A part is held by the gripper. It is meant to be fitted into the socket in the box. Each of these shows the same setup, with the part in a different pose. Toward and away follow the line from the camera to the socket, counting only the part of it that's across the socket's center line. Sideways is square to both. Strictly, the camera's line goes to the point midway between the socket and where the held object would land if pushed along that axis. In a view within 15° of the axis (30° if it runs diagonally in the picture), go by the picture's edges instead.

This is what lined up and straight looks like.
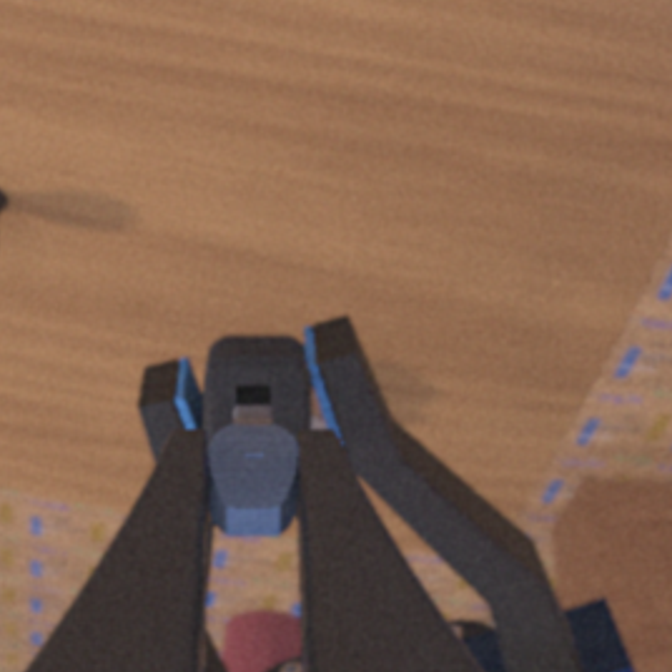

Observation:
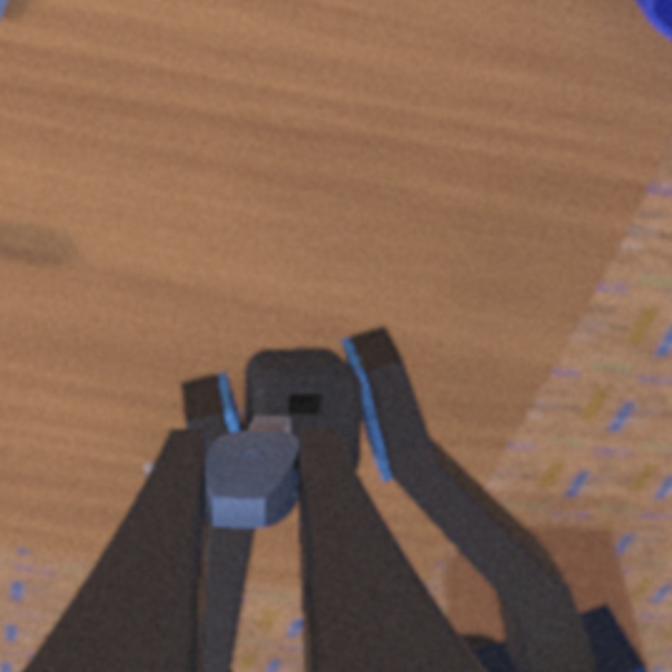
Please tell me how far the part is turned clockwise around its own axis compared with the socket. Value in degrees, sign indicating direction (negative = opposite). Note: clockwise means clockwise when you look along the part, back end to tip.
0
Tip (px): [271, 426]
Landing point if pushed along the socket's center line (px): [262, 407]
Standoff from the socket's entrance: 11 mm

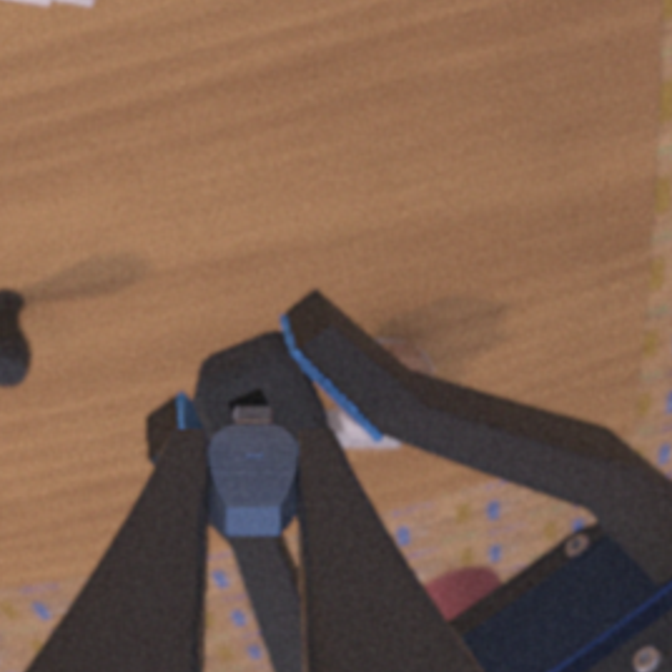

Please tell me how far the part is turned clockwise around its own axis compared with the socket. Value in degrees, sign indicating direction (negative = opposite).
23

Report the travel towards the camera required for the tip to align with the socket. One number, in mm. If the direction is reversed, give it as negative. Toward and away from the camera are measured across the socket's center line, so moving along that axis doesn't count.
1
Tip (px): [253, 416]
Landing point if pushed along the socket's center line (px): [253, 410]
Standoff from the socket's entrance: 3 mm
